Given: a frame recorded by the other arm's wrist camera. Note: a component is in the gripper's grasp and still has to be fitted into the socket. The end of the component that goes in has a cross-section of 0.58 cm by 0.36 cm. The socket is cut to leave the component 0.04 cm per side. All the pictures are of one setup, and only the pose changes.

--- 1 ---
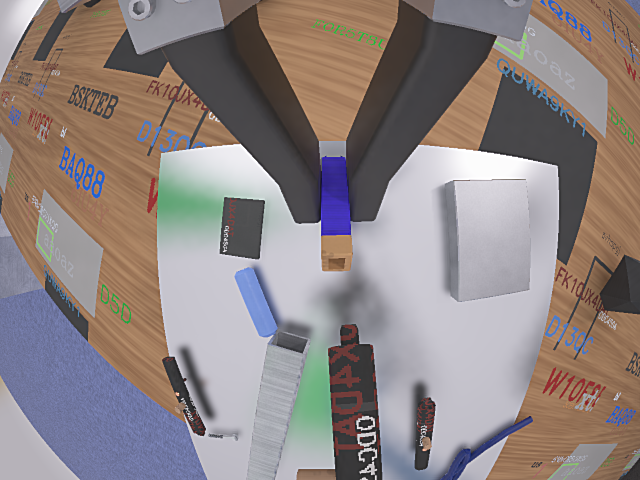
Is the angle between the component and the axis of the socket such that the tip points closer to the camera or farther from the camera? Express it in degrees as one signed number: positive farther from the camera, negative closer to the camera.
2
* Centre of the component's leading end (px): [349, 327]
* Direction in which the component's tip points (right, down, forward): [-0.05, -0.83, 0.56]
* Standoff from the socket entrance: 19 mm

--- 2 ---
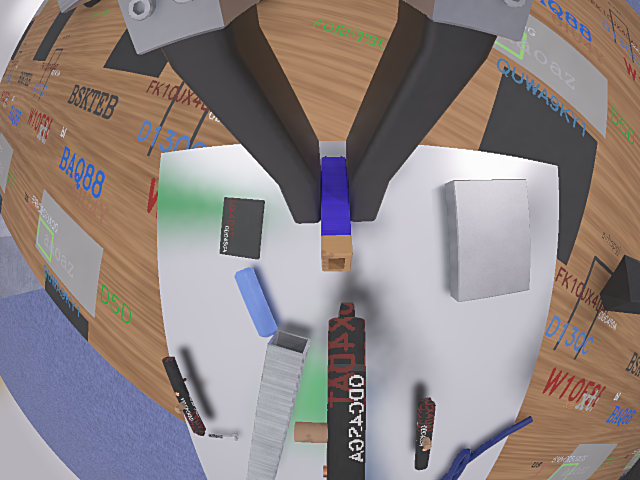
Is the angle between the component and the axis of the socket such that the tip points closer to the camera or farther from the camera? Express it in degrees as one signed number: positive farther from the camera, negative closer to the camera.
2
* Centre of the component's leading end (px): [346, 305]
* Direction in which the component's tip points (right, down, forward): [0.01, -0.83, 0.56]
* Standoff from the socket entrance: 11 mm

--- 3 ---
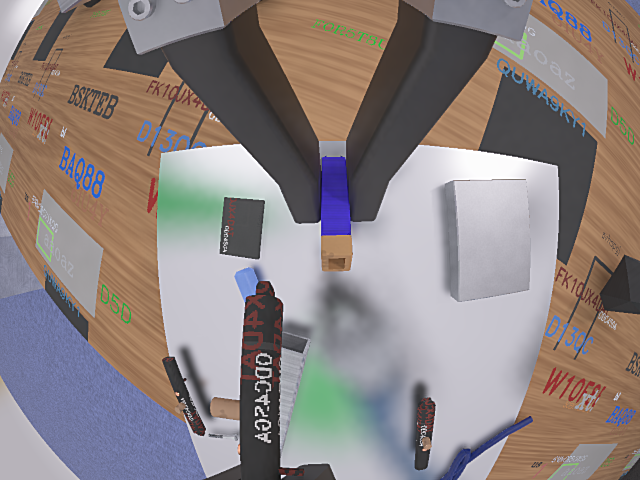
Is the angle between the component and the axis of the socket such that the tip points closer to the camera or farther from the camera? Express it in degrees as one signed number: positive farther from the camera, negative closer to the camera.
0
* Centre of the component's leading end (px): [266, 284]
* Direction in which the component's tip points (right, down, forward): [-0.02, -0.85, 0.52]
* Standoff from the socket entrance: 6 mm

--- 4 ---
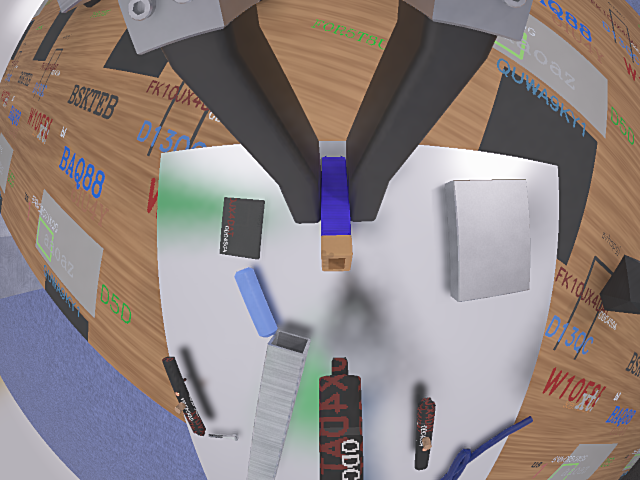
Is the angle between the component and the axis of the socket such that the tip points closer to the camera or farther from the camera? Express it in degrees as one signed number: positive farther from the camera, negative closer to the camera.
11
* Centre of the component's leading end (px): [339, 360]
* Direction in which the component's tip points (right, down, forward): [-0.01, -0.74, 0.67]
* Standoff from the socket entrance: 25 mm

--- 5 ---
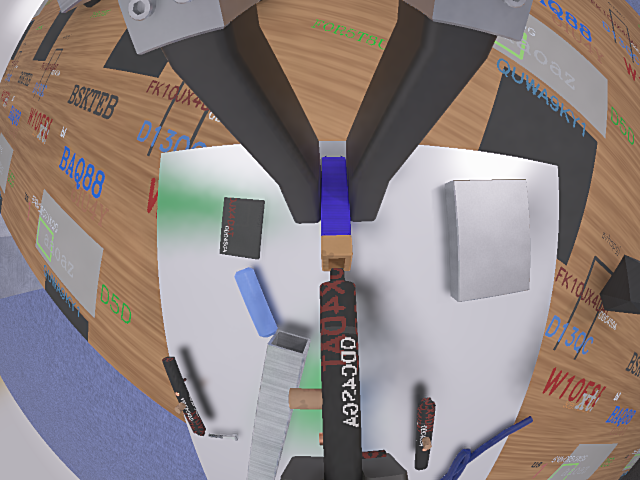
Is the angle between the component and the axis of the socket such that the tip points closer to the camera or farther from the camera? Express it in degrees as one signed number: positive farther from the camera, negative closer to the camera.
0
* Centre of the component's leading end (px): [336, 271]
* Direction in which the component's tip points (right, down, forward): [-0.02, -0.85, 0.52]
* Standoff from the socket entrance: 2 mm

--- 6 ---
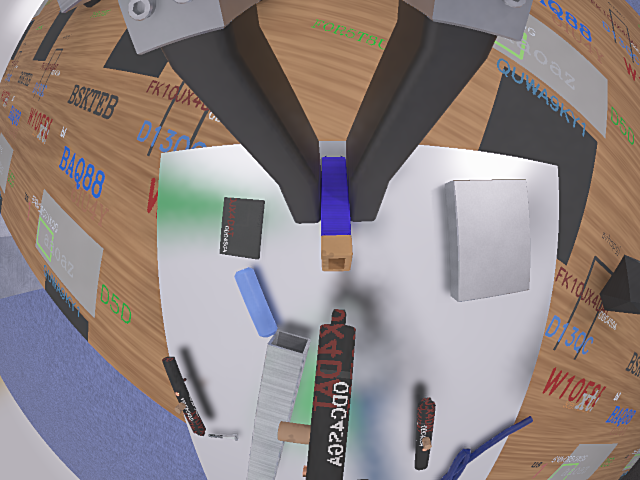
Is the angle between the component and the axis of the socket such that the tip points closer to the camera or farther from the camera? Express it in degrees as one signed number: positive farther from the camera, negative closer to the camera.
2
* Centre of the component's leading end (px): [339, 312]
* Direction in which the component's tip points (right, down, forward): [0.08, -0.83, 0.55]
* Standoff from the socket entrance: 12 mm

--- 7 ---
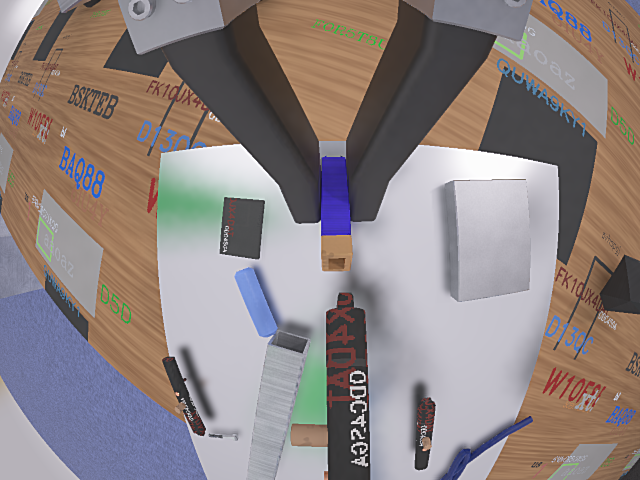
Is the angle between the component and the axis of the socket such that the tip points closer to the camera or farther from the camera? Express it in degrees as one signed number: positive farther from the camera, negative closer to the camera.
3
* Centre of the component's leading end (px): [344, 296]
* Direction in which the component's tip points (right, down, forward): [-0.01, -0.83, 0.56]
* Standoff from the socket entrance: 10 mm

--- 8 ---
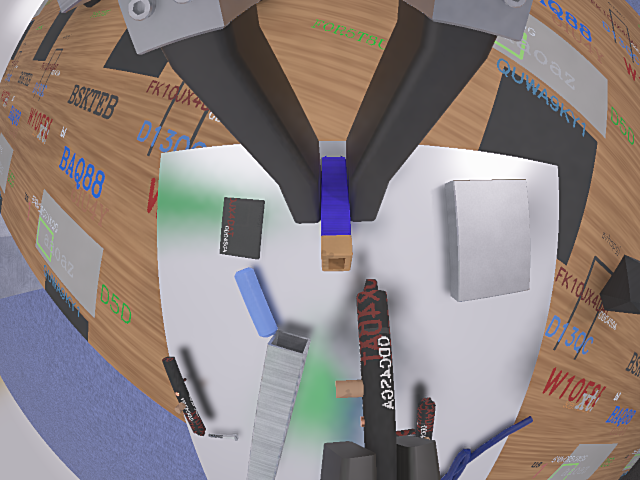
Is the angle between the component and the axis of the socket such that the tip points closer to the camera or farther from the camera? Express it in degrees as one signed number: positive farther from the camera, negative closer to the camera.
0
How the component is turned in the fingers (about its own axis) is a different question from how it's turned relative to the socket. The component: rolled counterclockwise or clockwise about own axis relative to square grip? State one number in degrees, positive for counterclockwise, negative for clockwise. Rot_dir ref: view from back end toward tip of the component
16
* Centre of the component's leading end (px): [369, 281]
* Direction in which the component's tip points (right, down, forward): [-0.02, -0.85, 0.52]
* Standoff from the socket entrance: 0 mm
